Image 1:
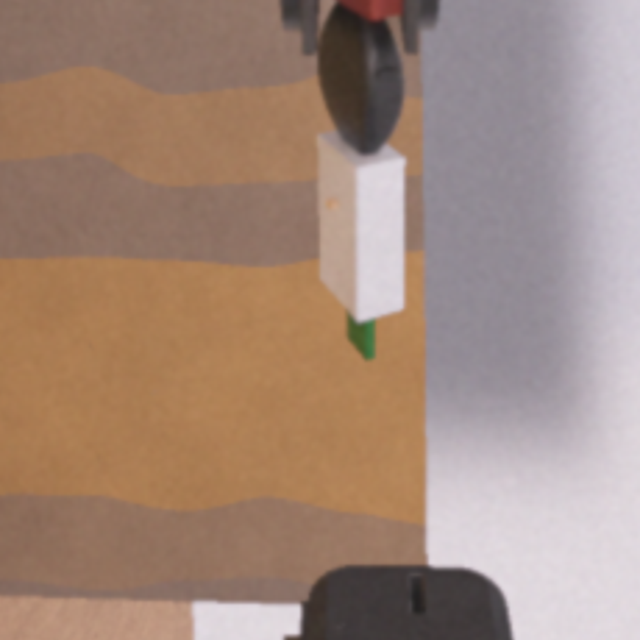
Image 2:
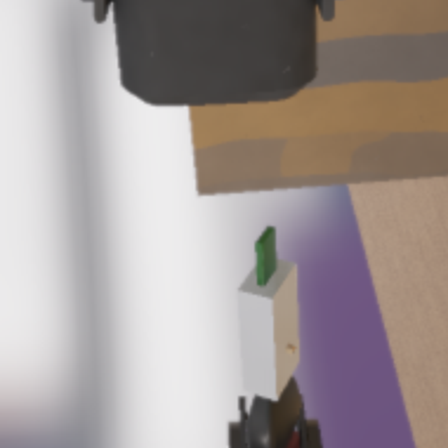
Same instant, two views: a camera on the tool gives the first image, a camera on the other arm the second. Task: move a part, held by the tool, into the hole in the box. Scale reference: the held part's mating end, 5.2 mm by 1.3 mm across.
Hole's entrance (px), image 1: (417, 592)
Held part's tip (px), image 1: (361, 348)
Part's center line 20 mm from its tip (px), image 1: (360, 193)
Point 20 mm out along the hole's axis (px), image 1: (419, 454)
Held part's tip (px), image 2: (265, 234)
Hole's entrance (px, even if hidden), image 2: (209, 71)
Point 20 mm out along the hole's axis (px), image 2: (218, 205)
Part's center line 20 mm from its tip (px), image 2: (270, 345)
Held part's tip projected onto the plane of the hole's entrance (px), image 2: (256, 49)
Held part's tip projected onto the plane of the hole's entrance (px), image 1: (362, 548)
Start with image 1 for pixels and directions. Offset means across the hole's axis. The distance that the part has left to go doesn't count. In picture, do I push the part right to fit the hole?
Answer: Yes
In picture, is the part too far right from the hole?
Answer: No
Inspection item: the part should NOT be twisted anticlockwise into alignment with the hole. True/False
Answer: True
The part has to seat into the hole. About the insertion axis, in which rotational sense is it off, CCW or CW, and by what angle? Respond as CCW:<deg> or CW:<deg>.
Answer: CCW:26
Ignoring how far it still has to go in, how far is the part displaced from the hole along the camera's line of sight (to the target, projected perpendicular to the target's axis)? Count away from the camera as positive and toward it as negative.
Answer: +6.4 mm
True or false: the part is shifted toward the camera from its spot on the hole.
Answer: False
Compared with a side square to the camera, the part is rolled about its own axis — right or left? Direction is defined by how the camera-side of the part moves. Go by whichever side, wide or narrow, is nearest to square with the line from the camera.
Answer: Right
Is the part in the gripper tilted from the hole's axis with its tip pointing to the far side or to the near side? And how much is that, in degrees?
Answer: 0°
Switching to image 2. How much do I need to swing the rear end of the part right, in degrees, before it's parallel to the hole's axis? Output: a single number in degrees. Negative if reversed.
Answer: 0
